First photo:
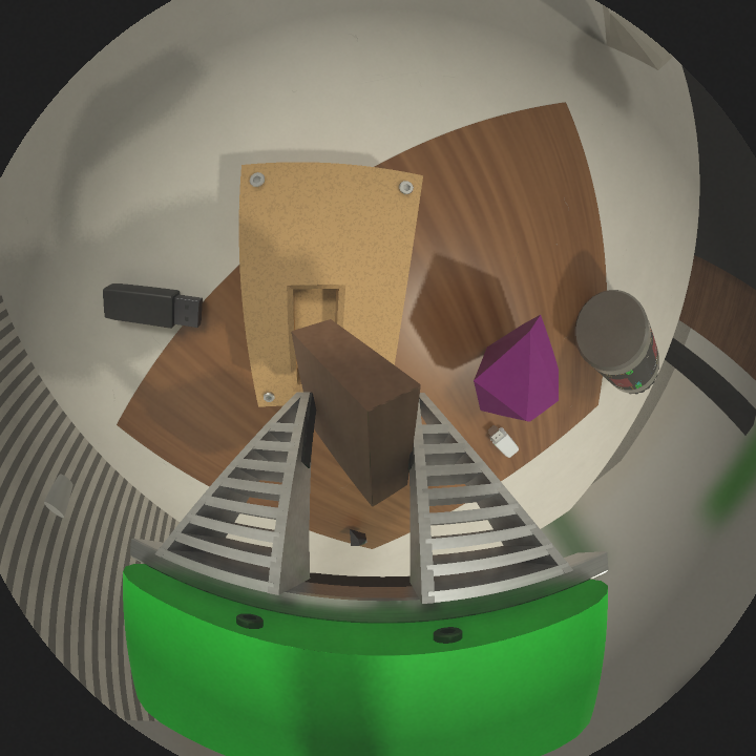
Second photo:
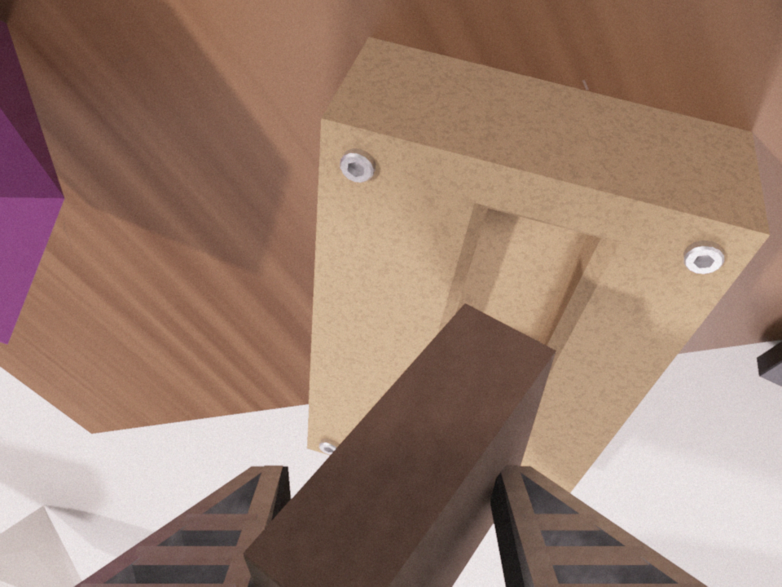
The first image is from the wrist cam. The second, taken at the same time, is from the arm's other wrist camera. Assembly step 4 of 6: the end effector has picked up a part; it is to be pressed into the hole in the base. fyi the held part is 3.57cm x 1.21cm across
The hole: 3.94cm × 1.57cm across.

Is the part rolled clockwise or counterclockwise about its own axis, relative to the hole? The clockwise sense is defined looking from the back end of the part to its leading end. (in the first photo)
counterclockwise
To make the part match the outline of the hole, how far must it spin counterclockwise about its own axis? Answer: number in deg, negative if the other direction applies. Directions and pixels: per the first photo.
-6.8
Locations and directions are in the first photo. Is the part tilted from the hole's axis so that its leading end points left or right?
left
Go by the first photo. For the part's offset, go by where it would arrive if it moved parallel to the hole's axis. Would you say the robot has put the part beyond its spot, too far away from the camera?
Yes
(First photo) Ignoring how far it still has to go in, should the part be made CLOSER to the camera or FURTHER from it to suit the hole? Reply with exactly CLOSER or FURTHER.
CLOSER
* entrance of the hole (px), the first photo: [315, 342]
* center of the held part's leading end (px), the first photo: [318, 376]
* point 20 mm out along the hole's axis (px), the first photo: [318, 372]
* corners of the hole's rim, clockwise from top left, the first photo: [292, 291], [339, 290], [336, 385], [297, 387]
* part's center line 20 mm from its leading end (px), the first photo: [351, 413]
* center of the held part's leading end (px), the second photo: [491, 409]
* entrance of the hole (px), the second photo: [506, 322]
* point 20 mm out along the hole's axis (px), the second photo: [485, 430]
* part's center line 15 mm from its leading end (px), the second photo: [430, 493]
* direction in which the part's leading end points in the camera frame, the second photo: [0.59, -0.59, 0.55]
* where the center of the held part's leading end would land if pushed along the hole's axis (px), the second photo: [510, 311]
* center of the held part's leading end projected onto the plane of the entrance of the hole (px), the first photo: [316, 349]
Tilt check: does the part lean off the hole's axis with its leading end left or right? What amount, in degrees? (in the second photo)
right, 21.5°
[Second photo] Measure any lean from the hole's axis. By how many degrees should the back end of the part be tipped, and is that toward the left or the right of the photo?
21.5°, toward the right.
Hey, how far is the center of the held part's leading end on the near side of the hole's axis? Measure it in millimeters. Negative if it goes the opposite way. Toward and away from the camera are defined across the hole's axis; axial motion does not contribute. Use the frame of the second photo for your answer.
2.6
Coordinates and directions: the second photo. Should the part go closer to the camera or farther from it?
Farther
